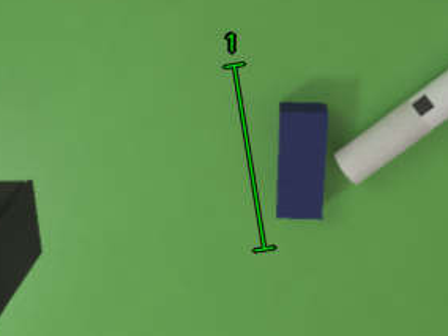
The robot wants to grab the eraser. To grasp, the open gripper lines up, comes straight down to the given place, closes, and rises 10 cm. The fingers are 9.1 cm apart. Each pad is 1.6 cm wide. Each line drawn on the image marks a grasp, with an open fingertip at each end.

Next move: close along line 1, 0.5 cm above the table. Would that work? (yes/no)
no
